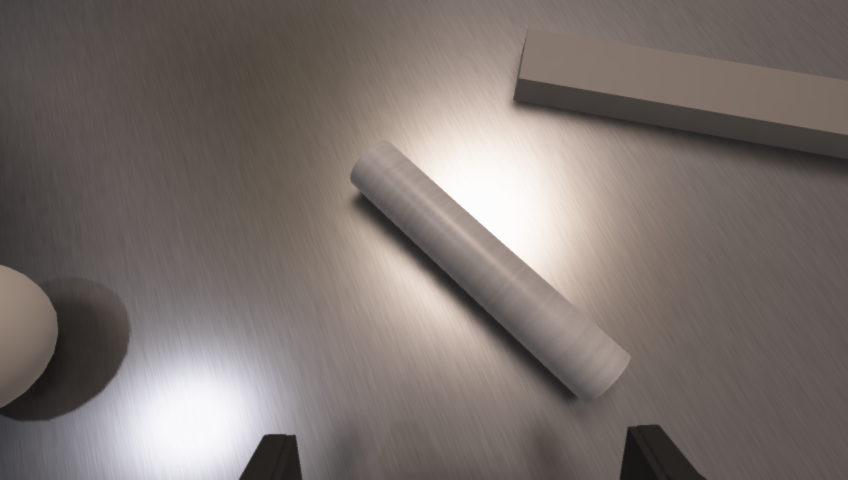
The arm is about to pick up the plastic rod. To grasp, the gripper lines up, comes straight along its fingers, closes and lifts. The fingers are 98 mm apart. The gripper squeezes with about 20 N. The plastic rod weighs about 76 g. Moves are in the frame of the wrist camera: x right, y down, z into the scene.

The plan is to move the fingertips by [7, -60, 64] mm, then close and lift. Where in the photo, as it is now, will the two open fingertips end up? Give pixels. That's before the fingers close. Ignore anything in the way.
[353, 254] and [576, 249]

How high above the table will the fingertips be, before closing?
21 mm

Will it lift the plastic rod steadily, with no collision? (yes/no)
no
